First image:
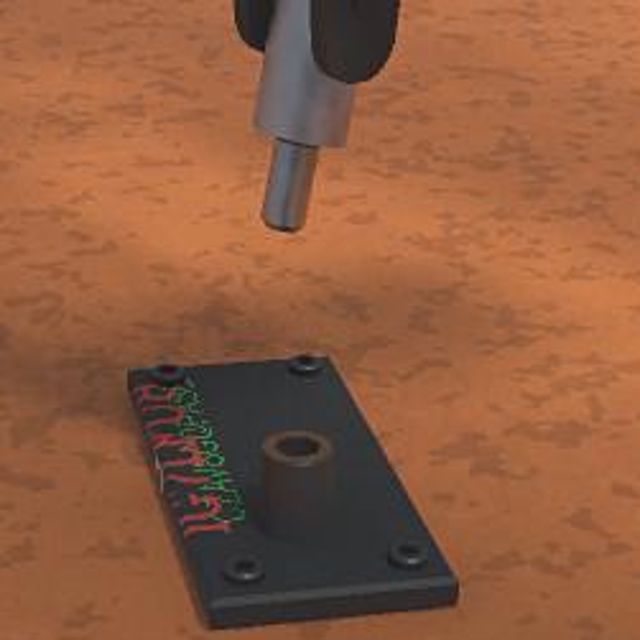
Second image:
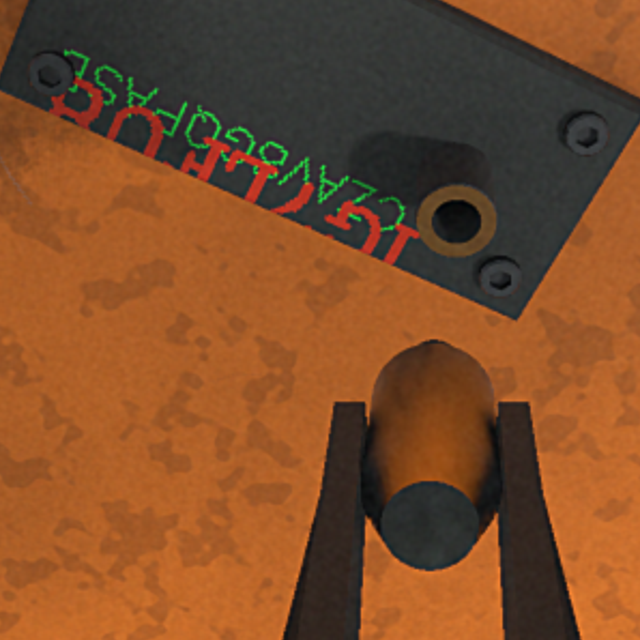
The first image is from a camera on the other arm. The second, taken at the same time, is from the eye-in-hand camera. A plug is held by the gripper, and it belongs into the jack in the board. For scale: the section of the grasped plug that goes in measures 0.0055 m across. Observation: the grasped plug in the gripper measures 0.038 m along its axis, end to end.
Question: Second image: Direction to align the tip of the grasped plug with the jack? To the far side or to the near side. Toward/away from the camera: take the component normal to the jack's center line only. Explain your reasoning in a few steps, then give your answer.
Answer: The second image: tip at (434, 363), jack at (456, 221)
The first image: tip at (281, 228), jack at (297, 447)
Let g be the gap along the axis, d the offset away from the second image's camera, and s the offset to the right in the second image
s ≈ -2.7 mm
In the second image it looks 14.0 mm out along the axis: 0.45 g + 0.89 d + 0.02 s = 14.0
In the first image it looks 26.0 mm out along the axis: 0.89 g - 0.3 d - 0.34 s = 26.0
Solving: g = 28.6 mm, d = 1.3 mm
Final answer: Near side
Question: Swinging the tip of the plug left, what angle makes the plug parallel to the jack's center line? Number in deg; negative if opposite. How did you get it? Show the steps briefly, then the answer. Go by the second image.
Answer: Tip at (434, 363)
30 mm back along its center line: (431, 483)
If it were straight, that would be at (434, 557)
The difference has a component of 2.0 px left
At about 12.35 px/mm, that's 2.0 / 12.35 = 0.2 mm
Its tail end leans asin(0.2 / 30) = 0° that way
Final answer: 0
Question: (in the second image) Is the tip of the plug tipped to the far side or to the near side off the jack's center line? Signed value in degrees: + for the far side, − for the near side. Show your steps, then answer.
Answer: If it were straight, the plug would be seen about 32° from end-on
It's seen about 19° from end-on
Its tail end leans 32 - 19 = 13° to the near side, so its tip points to the far side
Final answer: +13
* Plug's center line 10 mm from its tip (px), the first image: (297, 143)
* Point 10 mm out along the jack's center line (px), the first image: (299, 375)
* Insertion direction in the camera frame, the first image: [-0.03, 0.80, 0.60]
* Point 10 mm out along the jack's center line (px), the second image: (457, 262)
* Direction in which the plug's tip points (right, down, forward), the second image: [0.01, -0.28, 0.96]
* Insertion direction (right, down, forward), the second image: [0.00, -0.49, 0.87]
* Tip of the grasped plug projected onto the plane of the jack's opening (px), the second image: (433, 232)
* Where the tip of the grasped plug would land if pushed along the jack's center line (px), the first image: (276, 442)
